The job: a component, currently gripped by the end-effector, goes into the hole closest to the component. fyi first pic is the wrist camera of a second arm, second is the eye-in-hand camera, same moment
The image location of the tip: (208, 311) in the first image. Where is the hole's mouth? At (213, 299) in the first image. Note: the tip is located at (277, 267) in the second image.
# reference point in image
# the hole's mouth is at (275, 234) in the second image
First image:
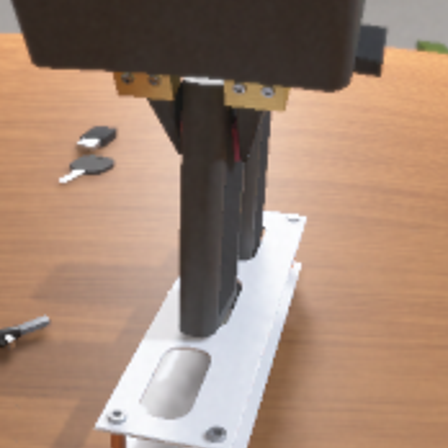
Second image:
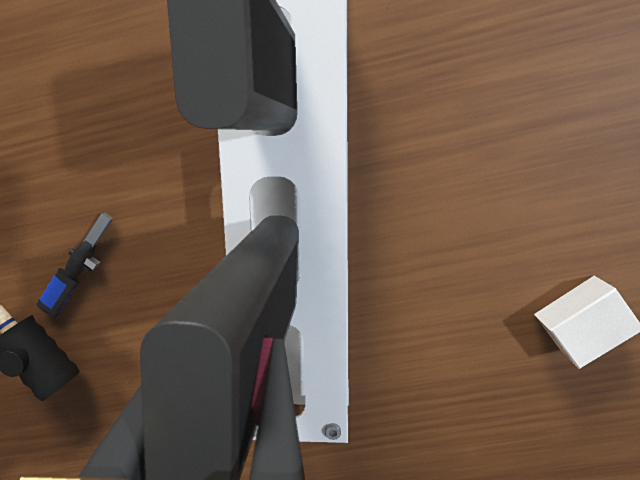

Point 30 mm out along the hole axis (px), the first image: (216, 228)
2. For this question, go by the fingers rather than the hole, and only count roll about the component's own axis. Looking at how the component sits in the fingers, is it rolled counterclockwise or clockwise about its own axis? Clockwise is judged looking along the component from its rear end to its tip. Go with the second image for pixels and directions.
Clockwise
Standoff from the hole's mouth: 0.0018 m
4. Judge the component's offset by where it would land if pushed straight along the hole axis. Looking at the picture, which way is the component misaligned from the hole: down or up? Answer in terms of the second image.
Down
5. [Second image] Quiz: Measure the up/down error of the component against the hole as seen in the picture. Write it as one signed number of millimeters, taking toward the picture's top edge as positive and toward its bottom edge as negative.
-11.1 mm
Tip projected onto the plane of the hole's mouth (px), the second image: (278, 265)
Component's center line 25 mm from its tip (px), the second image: (264, 291)
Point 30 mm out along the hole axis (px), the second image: (258, 257)
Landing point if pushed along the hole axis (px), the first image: (208, 315)
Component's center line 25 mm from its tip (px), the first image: (210, 250)
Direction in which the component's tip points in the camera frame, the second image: [0.07, -0.23, 0.97]
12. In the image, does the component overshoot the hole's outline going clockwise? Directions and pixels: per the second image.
Yes.
